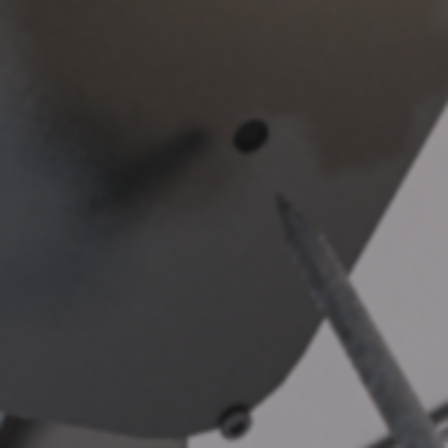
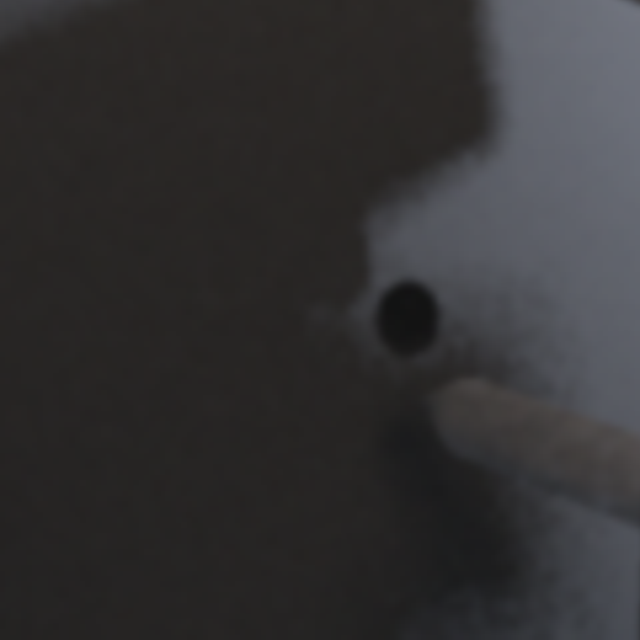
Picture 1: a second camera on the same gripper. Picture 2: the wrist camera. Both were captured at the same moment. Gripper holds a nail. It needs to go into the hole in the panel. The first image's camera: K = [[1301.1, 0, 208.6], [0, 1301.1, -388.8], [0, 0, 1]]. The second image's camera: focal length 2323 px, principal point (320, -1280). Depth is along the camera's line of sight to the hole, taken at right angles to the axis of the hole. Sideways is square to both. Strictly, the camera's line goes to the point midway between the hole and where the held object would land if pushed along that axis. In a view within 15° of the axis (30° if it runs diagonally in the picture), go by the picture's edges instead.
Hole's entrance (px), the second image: (407, 318)
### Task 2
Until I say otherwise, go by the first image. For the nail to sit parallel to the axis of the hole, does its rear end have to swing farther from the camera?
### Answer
No
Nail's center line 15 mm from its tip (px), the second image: (531, 440)
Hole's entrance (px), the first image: (251, 136)
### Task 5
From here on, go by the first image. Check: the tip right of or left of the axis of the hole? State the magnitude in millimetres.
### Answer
0.8 mm left
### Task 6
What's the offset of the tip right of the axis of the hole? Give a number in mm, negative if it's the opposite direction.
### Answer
-0.8
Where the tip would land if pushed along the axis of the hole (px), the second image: (405, 336)
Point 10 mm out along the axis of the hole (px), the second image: (427, 376)
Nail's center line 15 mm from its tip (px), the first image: (346, 313)
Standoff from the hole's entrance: 11.0 mm
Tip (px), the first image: (277, 194)
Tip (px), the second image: (426, 401)
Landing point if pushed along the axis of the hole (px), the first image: (243, 135)
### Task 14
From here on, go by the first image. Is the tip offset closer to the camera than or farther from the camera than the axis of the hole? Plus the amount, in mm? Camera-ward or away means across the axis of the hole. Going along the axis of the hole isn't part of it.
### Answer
0.8 mm closer
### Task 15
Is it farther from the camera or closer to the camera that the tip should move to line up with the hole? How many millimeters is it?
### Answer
0.8 mm farther
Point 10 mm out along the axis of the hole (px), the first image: (282, 188)
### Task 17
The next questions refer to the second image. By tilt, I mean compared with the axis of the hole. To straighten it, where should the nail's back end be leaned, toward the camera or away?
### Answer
It should be leaned away from the camera.
